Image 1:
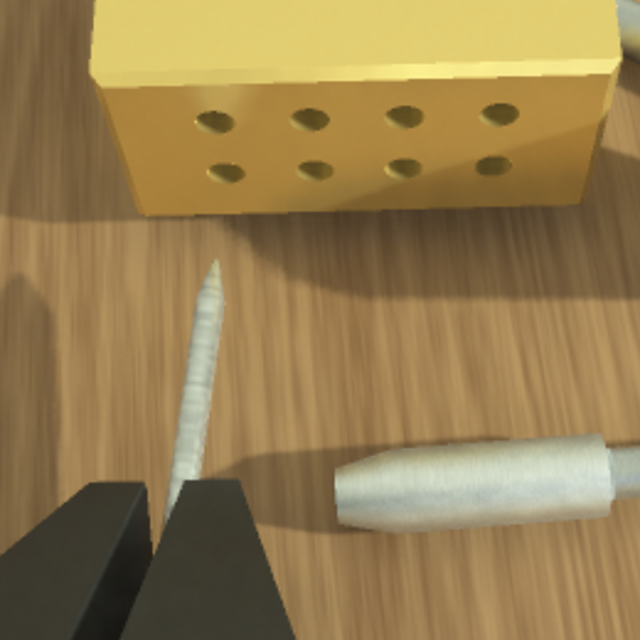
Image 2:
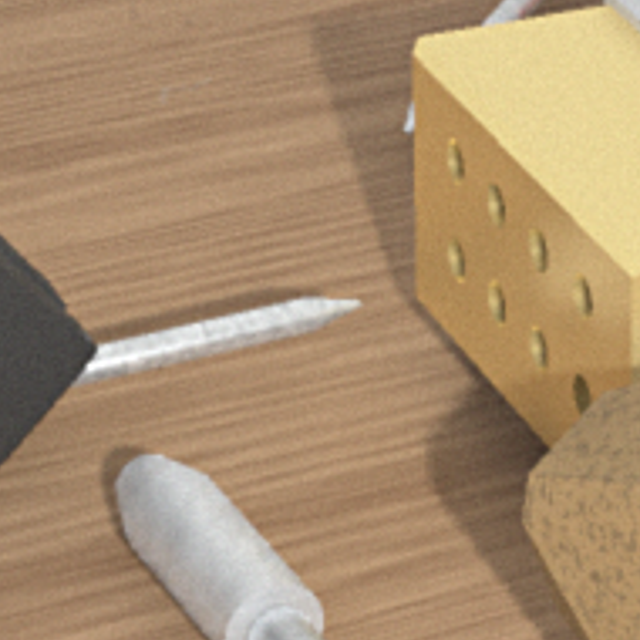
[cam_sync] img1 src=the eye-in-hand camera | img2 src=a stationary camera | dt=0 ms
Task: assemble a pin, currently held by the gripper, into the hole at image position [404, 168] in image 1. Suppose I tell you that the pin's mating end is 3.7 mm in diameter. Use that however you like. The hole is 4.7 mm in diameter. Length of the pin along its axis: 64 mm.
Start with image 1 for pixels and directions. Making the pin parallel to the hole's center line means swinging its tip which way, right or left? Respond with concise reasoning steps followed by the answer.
Tip at x=216, y=260
20 mm back along its center line: x=193, y=413
If it were straight, that would be at x=211, y=408
The difference has a component of 18.8 px left
At about 8.39 px/mm, that's 18.8 / 8.39 = 2.2 mm
Its tail end leans asin(2.2 / 20) = 6° that way, so its tip points right
So: Left
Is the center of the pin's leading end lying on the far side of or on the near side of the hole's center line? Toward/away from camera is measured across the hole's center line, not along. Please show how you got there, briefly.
Image 1: tip at x=216, y=260, hole at x=404, y=168
Image 2: tip at x=360, y=303, hole at x=539, y=349
Let g be the gap along the axis, d the offset away from image 1's camera, and s the offset to the right in image 1
s ≈ -23.6 mm
In image 1 it looks 10.5 mm out along the axis: 0.85 g + 0.53 d + 0.04 s = 10.5
In image 2 it looks -8.4 mm across the axis (down is positive): 0.84 d + 0.54 s = -8.4
Solving: g = 10.2 mm, d = 5.2 mm
So: Far side
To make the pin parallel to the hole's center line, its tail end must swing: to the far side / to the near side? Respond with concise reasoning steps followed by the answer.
If it were straight, the pin would be seen about 62° from end-on
It's seen about 69° from end-on
Its tail end leans 69 - 62 = 7° to the far side, so its tip points to the near side
So: Near side
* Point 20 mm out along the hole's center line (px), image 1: x=409, y=311
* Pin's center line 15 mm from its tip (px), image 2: x=221, y=335
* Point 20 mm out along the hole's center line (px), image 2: x=353, y=385
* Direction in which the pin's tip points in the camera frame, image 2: [0.95, -0.22, 0.23]
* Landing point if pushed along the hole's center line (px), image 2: x=452, y=285
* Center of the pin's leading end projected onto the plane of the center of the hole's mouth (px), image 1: x=218, y=189
